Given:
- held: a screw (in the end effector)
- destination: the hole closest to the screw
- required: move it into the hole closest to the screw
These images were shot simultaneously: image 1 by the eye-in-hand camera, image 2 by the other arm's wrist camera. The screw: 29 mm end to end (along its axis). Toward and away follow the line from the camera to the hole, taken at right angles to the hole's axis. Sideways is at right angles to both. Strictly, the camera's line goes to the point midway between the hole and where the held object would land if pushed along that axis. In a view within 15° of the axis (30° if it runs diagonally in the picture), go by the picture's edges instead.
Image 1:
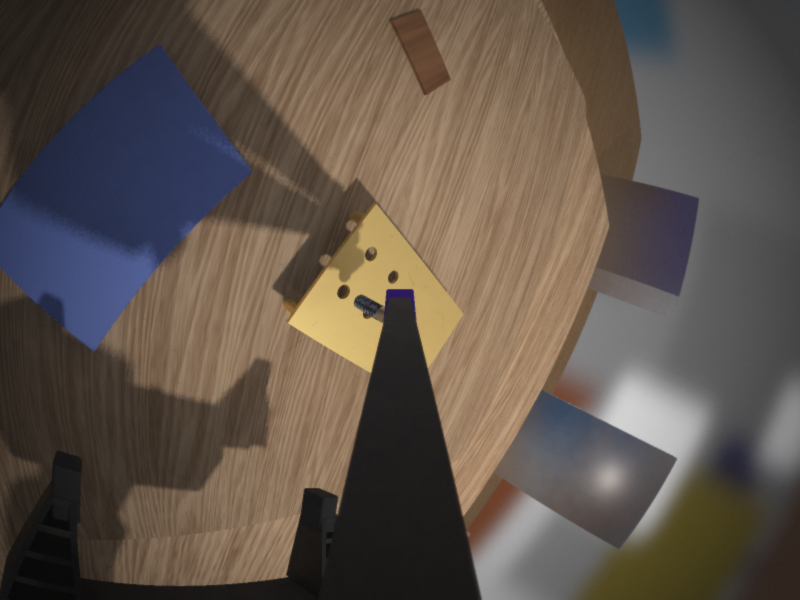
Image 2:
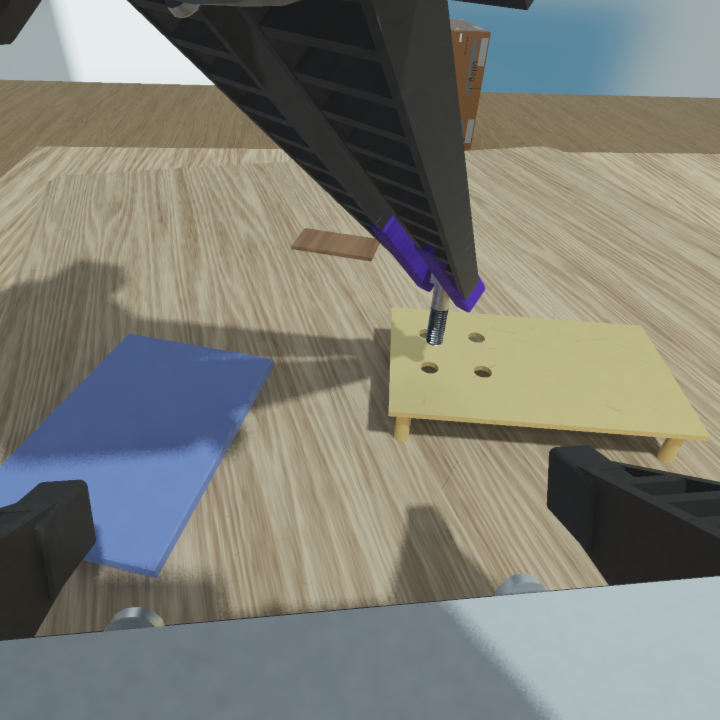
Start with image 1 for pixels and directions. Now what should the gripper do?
It's lined up and straight, so slide it straight in.
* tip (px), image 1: [359, 301]
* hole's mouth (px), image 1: [343, 291]
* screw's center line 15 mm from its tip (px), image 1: [383, 314]
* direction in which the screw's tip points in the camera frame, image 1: [-0.66, -0.32, 0.68]
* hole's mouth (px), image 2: [429, 367]
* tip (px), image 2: [434, 341]
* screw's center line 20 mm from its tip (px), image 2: [442, 290]
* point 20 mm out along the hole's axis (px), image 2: [437, 321]
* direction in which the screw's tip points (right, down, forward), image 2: [-0.05, 0.78, 0.63]
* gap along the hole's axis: 1.18 cm
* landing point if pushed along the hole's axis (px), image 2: [429, 367]
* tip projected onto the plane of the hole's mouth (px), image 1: [343, 292]
